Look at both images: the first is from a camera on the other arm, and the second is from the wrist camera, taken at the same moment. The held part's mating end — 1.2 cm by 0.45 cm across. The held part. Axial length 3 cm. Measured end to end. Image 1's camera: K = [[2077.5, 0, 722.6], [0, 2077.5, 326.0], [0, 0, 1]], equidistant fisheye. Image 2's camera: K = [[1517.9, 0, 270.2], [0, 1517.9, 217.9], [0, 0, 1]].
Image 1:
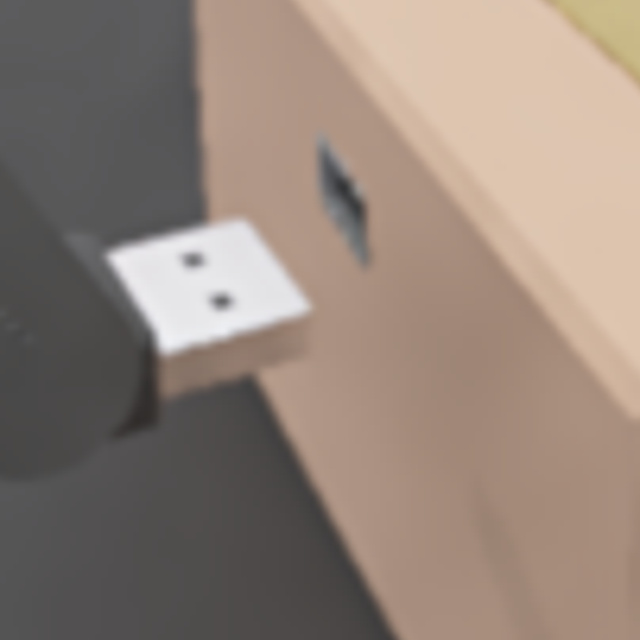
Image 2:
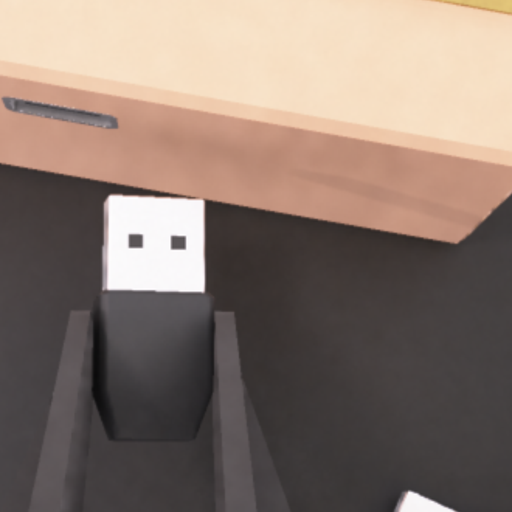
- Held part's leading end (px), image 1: [277, 286]
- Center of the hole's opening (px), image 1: [342, 199]
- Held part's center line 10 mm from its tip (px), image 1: [153, 319]
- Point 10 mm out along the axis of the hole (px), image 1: [222, 218]
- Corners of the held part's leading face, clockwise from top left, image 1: [245, 217], [313, 308], [311, 357], [244, 265]
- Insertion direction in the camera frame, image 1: [0.90, -0.17, 0.40]
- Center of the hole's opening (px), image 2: [60, 113]
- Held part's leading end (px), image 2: [154, 199]
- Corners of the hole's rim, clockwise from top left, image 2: [8, 98], [109, 116], [111, 127], [13, 109]
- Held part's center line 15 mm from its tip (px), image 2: [152, 319]
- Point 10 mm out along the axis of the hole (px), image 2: [45, 189]
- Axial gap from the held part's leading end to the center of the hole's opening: 9 mm
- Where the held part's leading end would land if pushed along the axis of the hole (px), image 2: [167, 130]
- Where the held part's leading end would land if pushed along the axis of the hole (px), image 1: [393, 266]
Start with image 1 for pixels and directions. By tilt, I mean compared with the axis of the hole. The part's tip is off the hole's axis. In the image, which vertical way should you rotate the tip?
Down
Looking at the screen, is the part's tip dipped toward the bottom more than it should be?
No
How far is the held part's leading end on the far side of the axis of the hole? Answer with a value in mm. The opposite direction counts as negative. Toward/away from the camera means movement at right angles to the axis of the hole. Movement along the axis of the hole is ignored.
-12
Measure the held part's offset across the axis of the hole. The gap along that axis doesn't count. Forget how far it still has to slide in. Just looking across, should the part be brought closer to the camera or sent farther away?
farther away
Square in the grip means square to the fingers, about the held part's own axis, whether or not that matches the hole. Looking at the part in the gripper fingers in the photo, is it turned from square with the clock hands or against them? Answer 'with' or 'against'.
with
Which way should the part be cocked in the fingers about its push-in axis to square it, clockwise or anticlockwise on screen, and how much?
anticlockwise, 11°
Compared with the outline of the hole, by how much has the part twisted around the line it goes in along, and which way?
Clockwise, 11°.
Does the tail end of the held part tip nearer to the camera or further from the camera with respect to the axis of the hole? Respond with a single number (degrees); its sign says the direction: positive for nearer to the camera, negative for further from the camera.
8
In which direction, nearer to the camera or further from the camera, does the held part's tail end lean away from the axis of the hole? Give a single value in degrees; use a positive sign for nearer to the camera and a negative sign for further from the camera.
8
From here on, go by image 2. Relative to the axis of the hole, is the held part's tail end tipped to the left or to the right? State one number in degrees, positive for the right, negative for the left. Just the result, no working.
10
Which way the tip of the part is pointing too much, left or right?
It points too much to the left.
